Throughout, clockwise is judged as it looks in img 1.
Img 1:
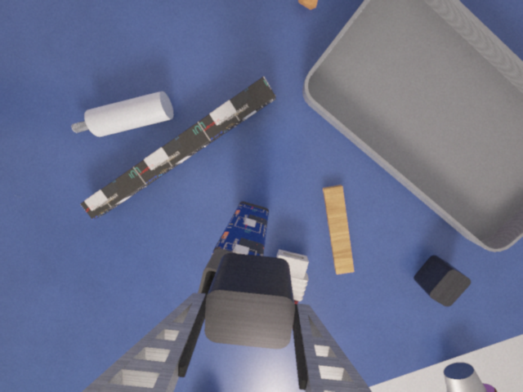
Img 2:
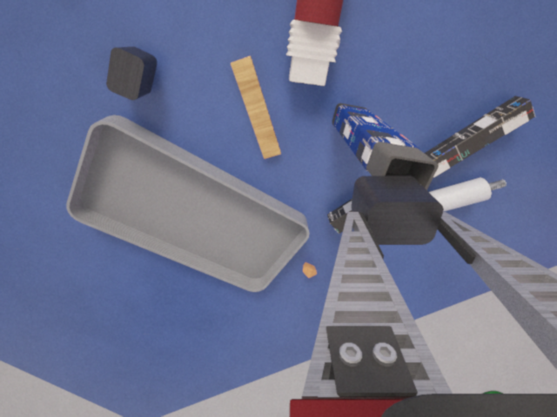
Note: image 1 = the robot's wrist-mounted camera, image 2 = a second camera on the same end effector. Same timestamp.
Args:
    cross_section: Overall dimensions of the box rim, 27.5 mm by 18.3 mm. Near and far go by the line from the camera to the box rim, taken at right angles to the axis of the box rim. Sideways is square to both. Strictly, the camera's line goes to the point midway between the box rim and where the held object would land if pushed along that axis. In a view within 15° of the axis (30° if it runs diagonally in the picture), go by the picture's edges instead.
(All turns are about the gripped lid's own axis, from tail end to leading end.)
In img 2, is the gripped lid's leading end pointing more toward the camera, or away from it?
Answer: Away
